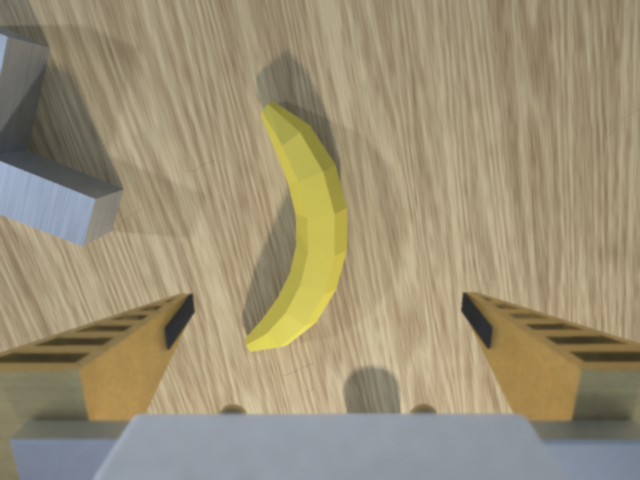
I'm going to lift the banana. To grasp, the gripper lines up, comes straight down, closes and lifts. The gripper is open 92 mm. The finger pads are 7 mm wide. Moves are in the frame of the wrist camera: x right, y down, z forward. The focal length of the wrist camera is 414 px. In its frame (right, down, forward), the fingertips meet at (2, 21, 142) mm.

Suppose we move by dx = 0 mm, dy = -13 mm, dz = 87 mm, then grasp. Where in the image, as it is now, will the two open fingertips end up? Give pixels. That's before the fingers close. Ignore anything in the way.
(242, 256) and (408, 255)

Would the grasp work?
No
